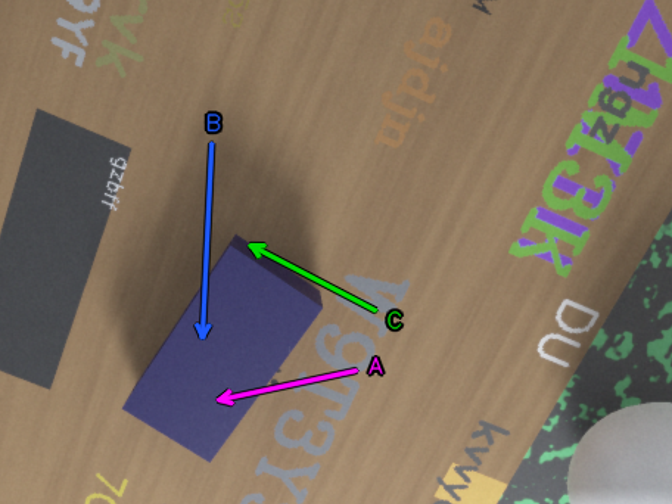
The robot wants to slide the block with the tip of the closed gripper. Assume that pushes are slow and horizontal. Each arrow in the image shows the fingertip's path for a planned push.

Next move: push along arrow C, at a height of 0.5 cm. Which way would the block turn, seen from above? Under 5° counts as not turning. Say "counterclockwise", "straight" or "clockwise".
counterclockwise
